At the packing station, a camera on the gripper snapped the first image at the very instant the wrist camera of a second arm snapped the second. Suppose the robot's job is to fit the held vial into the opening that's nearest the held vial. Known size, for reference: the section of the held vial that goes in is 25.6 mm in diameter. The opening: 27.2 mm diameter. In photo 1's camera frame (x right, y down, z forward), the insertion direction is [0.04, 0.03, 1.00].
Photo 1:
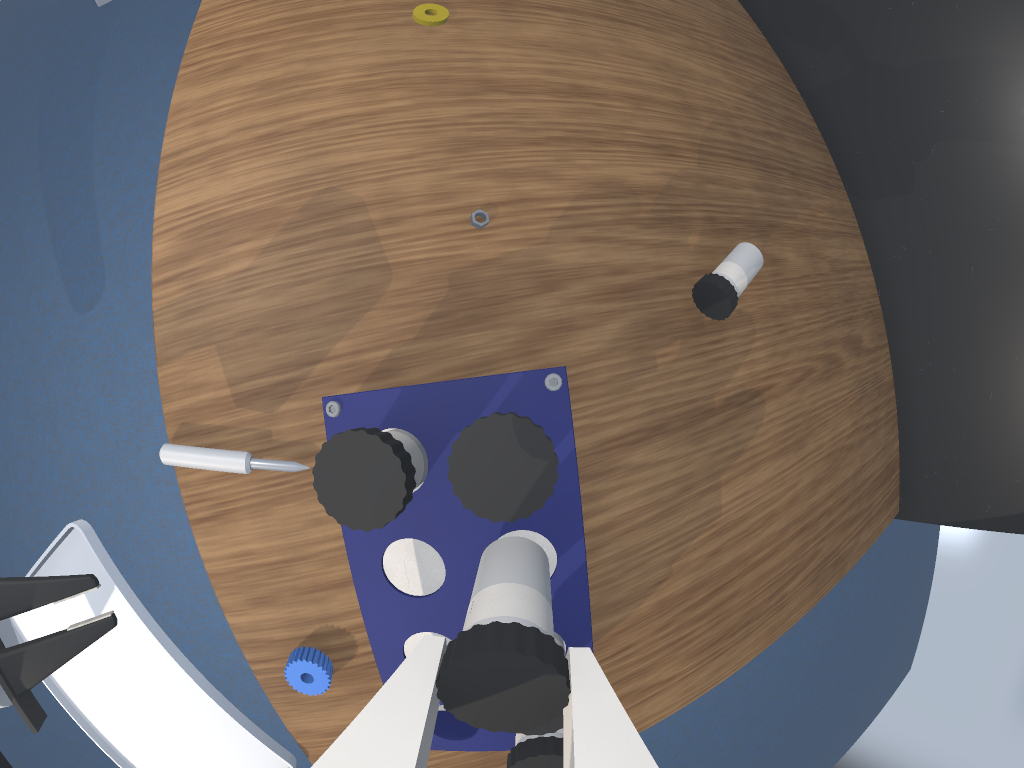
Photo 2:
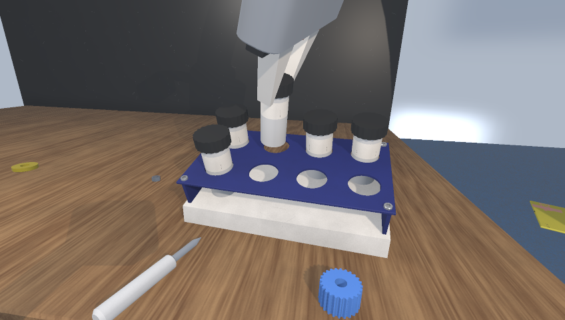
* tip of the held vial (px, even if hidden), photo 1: [514, 564]
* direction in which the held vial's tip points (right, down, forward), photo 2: [-0.05, 0.77, 0.64]
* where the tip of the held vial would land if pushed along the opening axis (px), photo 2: [273, 146]
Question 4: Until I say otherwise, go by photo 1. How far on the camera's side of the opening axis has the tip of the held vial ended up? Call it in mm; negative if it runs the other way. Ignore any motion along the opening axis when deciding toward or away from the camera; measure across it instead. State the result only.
+1.9
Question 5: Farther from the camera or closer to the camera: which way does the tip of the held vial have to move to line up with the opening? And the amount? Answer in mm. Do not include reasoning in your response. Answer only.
farther, 1.9 mm
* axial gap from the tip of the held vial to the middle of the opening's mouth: 7.4 mm
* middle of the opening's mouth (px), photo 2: [276, 145]
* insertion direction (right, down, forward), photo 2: [0.05, 0.80, 0.59]
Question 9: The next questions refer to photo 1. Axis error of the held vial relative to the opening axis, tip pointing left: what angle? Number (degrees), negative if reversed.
-0.5
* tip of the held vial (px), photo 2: [273, 140]
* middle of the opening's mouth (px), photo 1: [522, 562]
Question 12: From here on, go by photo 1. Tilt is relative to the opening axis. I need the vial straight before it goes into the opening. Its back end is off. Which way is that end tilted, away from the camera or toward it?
Away from the camera.
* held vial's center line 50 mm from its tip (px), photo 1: [506, 654]
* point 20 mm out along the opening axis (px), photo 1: [521, 584]
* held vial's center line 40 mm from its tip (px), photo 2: [274, 105]
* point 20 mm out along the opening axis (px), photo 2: [275, 128]
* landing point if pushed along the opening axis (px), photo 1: [515, 557]
